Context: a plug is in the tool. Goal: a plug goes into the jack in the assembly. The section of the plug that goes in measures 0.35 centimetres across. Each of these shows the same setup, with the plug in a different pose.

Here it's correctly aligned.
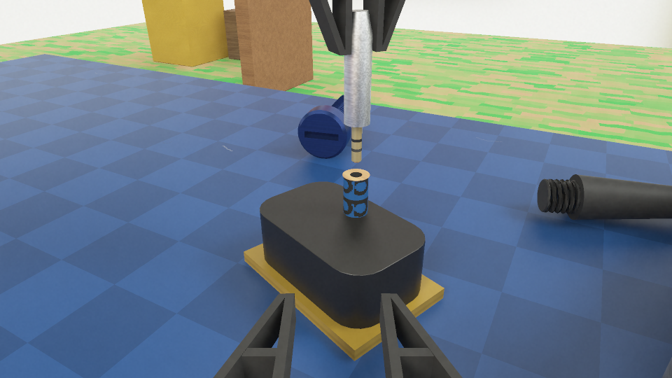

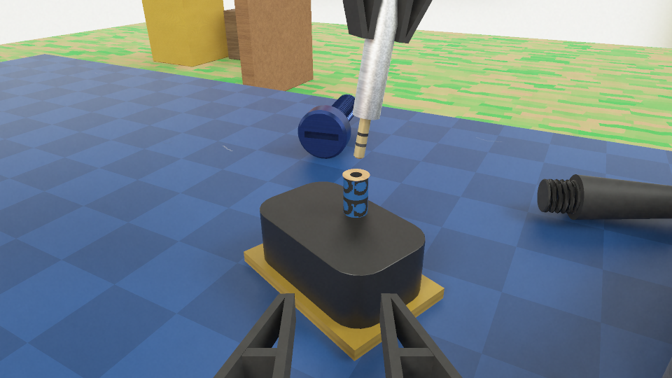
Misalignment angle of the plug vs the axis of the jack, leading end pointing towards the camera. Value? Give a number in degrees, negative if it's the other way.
4.9
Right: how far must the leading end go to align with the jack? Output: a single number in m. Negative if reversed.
-0.0007
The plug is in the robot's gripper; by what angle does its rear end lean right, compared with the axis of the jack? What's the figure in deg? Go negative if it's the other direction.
8.5
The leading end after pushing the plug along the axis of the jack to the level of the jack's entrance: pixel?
(358, 184)
